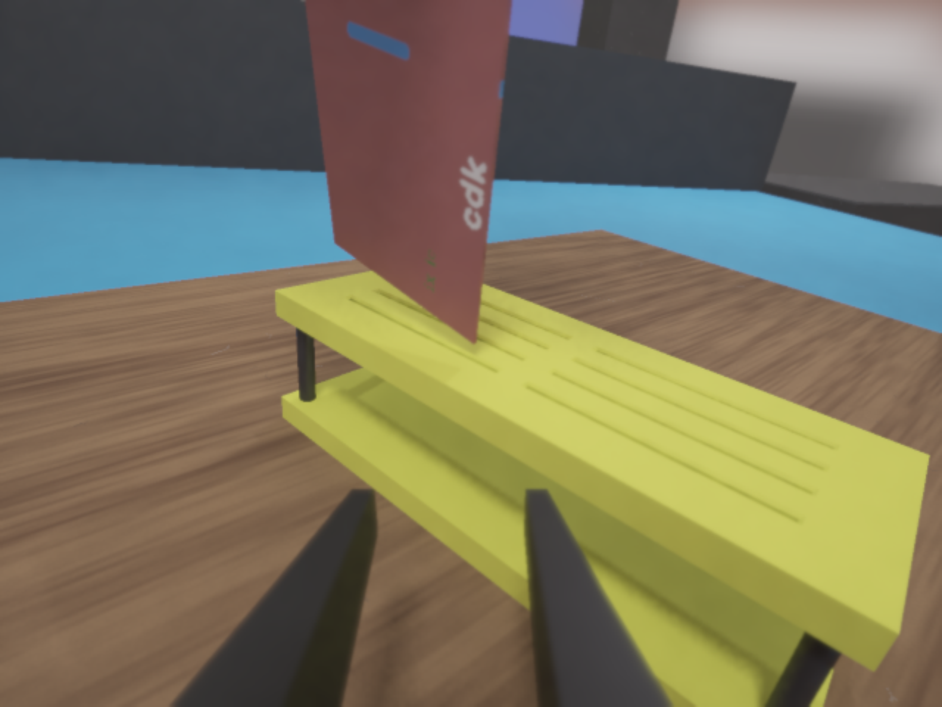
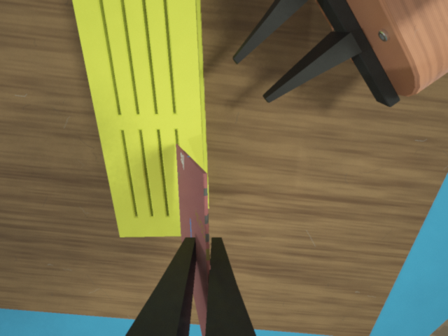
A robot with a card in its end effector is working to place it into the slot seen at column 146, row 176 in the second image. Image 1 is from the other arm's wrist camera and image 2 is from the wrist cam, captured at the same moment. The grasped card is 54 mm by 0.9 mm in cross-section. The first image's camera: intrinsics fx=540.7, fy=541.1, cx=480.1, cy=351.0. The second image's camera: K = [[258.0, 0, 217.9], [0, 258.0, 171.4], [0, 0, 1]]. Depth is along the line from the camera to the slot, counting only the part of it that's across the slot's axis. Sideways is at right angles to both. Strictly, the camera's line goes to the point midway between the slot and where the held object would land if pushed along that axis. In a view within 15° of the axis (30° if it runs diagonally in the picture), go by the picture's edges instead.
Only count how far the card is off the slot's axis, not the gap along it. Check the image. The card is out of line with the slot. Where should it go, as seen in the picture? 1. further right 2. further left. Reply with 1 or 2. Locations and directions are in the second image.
2
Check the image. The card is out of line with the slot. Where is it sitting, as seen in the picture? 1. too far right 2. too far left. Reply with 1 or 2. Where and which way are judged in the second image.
1
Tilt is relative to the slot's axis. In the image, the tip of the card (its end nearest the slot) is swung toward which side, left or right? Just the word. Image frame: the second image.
left
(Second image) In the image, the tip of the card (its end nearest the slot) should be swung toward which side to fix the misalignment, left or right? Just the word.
right
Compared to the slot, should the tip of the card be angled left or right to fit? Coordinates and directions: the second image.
Right.
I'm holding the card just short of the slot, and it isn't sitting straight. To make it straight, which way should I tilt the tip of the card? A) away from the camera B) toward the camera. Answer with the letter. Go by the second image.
B
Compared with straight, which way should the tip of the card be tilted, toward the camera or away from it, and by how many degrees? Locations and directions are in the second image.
Toward the camera, 16°
